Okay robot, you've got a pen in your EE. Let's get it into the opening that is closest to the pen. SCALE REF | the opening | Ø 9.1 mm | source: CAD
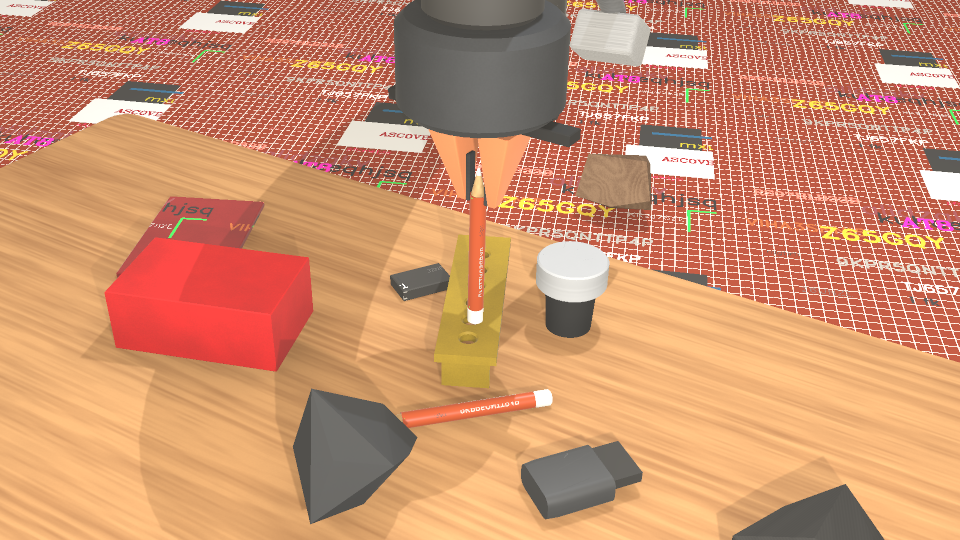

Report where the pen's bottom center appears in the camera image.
(475, 320)

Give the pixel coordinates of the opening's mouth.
(471, 319)

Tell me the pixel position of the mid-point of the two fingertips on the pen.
(479, 201)

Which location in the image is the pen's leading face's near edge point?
(475, 324)

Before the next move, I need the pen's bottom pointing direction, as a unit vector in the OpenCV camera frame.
[-0.02, 0.83, 0.56]

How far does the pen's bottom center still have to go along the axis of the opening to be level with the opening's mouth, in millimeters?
2.1 mm

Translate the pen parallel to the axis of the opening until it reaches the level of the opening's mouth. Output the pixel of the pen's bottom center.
(475, 323)

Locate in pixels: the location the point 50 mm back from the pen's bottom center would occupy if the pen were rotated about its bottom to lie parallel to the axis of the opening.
(476, 241)

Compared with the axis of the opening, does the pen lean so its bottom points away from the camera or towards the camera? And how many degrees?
Away, 1 deg

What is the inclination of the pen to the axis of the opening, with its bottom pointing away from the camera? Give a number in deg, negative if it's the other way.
1

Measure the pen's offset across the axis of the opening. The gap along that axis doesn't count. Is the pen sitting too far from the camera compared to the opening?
No

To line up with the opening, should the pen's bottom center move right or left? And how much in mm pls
Left, 2.2 mm
